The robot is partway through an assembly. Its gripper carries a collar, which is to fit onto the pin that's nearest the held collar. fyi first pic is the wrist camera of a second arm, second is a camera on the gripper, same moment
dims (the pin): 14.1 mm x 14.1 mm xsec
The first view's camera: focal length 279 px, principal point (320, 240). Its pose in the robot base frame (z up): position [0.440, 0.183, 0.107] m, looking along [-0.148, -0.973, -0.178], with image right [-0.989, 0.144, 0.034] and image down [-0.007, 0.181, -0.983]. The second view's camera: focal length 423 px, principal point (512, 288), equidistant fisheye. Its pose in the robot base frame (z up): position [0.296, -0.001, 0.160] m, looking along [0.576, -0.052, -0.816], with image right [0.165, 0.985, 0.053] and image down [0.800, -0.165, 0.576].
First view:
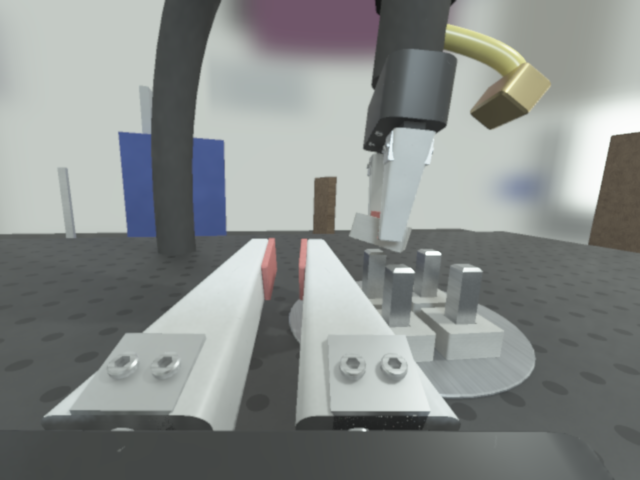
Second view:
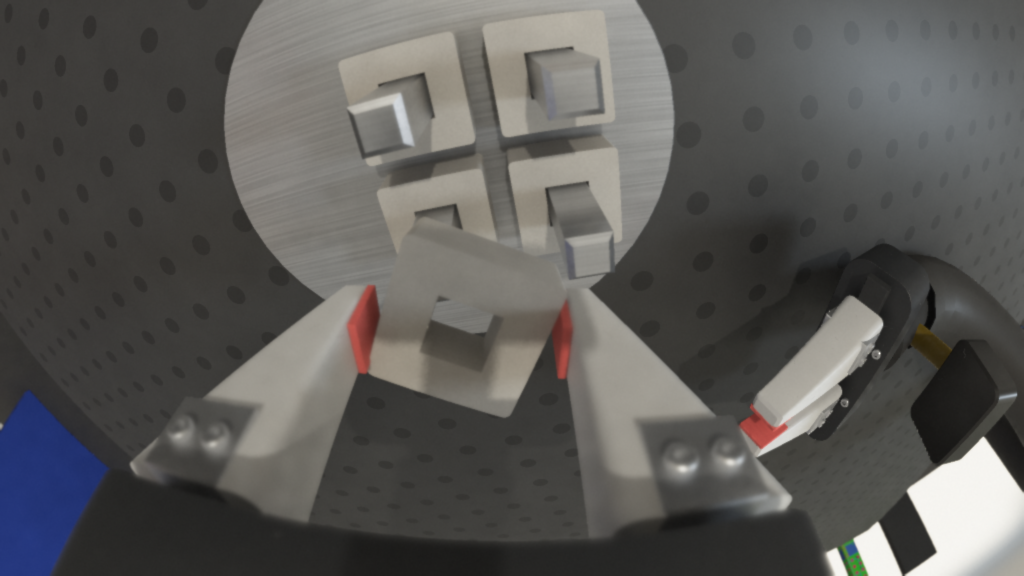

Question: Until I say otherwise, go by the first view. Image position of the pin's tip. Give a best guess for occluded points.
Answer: (375, 250)

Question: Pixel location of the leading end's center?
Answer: (378, 243)

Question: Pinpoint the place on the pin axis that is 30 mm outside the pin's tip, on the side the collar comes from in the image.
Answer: (377, 213)

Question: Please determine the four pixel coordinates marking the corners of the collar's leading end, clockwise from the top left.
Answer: (348, 236), (360, 235), (405, 249), (400, 253)

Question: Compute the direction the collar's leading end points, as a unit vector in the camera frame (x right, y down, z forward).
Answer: [-0.27, 0.95, 0.14]

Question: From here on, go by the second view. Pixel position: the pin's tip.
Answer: (428, 287)

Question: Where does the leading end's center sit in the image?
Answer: (466, 304)

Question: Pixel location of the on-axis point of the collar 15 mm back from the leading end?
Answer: (461, 329)

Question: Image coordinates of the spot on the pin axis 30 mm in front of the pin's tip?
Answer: (415, 360)

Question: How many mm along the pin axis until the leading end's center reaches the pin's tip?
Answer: 8.3 mm

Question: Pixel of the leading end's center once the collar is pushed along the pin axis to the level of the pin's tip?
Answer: (467, 286)

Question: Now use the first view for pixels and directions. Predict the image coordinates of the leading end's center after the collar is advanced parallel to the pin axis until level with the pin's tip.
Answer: (377, 253)

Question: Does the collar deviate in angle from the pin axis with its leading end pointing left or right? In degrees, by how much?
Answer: Left, 13°

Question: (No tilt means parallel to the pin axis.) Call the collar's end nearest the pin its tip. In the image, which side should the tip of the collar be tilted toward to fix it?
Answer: Right

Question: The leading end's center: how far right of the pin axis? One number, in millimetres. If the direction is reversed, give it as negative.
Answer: 2.0

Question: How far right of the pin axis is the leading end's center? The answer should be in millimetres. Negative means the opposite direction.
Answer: 2.0

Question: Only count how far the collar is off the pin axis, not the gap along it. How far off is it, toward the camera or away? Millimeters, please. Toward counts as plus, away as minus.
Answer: +11.3 mm

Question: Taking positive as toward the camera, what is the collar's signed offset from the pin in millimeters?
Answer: +11.3 mm

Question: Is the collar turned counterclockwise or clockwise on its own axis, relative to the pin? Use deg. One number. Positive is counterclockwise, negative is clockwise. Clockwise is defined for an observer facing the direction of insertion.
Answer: -31

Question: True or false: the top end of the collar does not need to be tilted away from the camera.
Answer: True

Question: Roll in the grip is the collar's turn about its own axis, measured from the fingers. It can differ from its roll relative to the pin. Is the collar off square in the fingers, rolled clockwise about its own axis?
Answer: Yes
